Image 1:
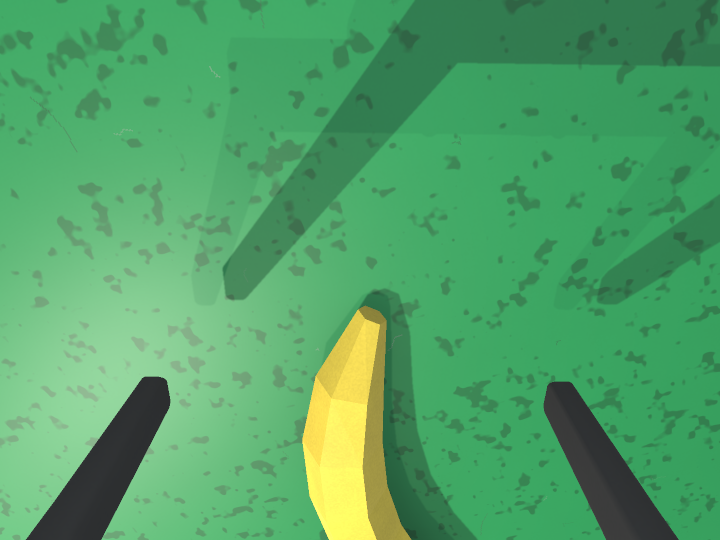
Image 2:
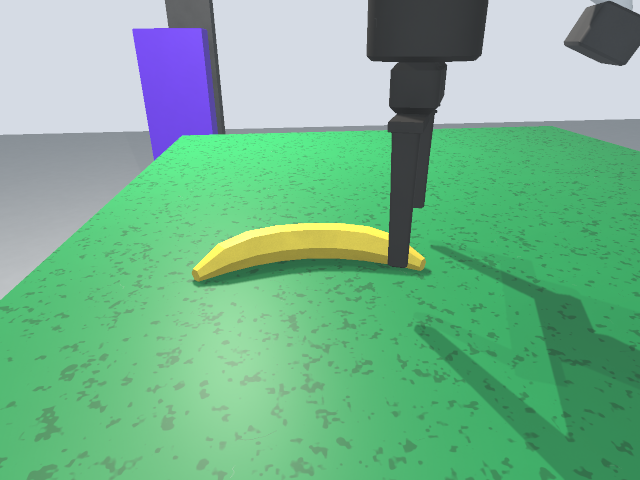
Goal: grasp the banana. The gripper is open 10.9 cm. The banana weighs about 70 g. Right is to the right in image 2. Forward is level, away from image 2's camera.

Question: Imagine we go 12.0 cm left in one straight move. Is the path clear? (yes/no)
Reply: yes
